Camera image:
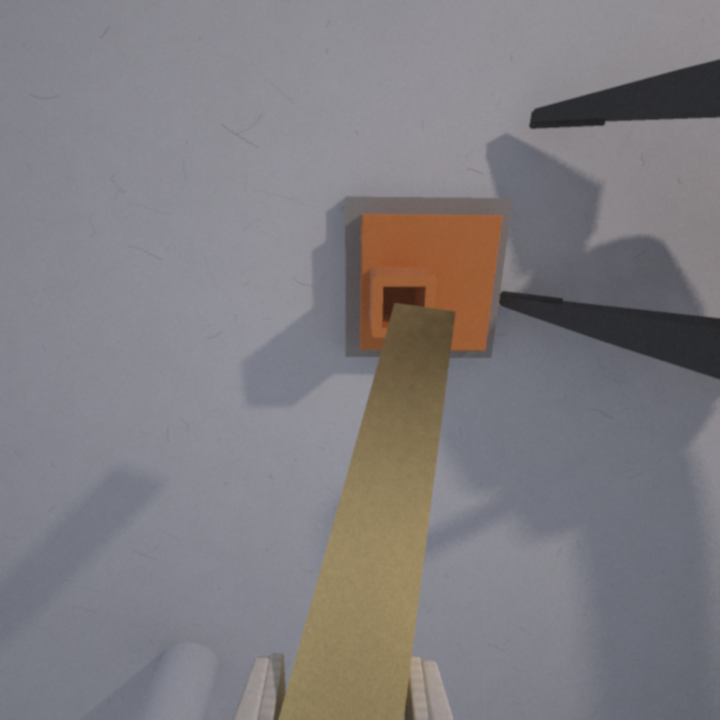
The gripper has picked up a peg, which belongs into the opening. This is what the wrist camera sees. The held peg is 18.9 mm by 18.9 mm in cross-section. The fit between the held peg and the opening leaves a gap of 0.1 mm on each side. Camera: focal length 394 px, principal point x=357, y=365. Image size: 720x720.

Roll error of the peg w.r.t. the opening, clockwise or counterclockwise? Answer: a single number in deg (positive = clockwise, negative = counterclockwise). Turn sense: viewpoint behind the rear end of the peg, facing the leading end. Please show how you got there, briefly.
Across its leading end, its midline runs from x=393, y=324 to x=451, y=333
Matched to the opening, that would run from x=393, y=325 to x=451, y=332
So it's rolled about 1° clockwise
Final answer: 1

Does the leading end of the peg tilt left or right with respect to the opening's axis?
right

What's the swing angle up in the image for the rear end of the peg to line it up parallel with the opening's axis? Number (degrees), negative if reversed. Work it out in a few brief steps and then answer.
Leading end at x=422, y=328
50 mm back along its center line: x=394, y=467
If it were straight, that would be at x=458, y=391
The difference has a component of 93.3 px down in the image
At about 3.85 px/mm, that's 93.3 / 3.85 = 24.2 mm
Its rear end leans asin(24.2 / 50) = 29° that way, so its leading end points up in the image
Final answer: 29

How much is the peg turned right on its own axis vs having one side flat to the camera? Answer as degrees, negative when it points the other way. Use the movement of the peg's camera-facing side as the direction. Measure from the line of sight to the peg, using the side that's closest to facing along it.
-3

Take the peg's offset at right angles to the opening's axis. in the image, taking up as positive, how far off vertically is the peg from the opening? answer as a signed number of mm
+4.2 mm

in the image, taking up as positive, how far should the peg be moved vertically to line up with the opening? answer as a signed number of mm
-4.2 mm
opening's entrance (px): x=403, y=307
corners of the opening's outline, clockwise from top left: x=383, y=286, x=426, y=286, x=423, y=328, x=381, y=327
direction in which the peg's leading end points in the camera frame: [0.24, -0.75, 0.62]

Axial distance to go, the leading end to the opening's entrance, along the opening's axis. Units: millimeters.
Unclear from nearly end-on: roughly 46 to 65 mm. A side view would help.
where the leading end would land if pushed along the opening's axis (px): x=404, y=298
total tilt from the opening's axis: 33°
